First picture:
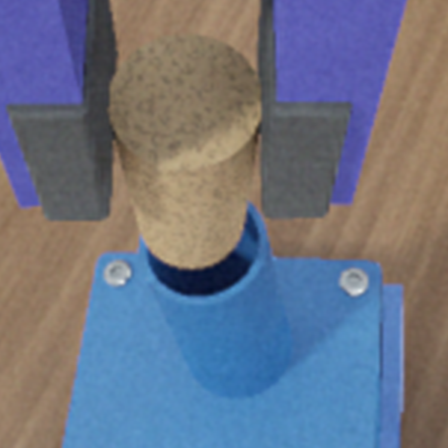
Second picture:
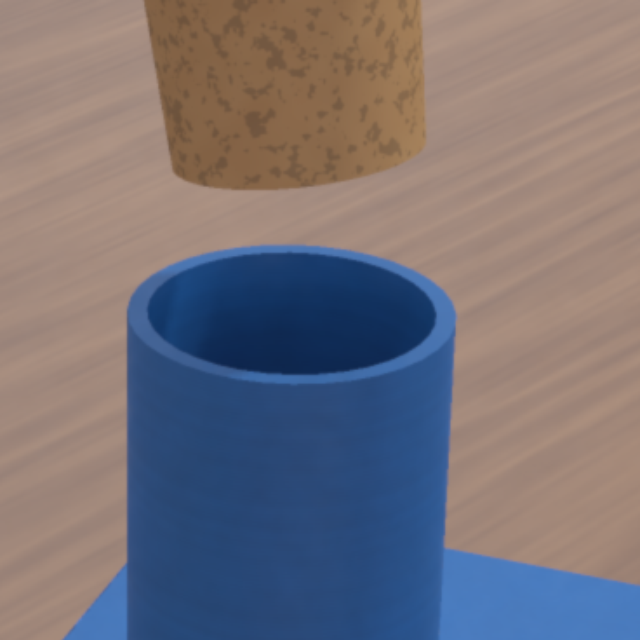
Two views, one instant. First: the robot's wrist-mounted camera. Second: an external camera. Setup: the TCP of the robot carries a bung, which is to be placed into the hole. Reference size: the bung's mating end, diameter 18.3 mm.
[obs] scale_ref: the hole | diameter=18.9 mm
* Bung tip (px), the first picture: [191, 218]
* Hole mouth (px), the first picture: [202, 243]
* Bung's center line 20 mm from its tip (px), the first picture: [188, 161]
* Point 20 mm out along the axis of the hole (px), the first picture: [181, 182]
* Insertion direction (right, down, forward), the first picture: [0.13, 0.55, 0.83]
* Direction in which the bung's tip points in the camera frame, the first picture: [-0.02, 0.48, 0.88]
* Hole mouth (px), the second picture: [291, 311]
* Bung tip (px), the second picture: [298, 153]
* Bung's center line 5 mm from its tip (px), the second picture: [290, 77]
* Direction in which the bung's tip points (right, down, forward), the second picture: [0.12, 0.93, 0.35]
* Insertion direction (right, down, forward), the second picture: [0.00, 0.89, 0.47]
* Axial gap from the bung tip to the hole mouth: 0.0107 m
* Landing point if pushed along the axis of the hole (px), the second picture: [294, 305]
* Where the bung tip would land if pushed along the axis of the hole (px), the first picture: [202, 249]
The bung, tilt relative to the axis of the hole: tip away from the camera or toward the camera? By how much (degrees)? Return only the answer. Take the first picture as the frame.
8 deg away
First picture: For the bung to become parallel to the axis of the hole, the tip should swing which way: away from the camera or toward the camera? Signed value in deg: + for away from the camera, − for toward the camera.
-8
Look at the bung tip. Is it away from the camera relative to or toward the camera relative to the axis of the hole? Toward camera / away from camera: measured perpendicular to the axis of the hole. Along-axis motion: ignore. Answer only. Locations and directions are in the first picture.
Toward
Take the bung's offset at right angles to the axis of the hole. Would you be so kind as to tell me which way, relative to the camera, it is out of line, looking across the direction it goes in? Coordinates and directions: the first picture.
Toward the camera
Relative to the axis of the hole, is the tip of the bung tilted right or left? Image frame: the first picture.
Left
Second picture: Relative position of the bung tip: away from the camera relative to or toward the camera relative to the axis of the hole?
Away
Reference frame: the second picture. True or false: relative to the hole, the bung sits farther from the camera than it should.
True
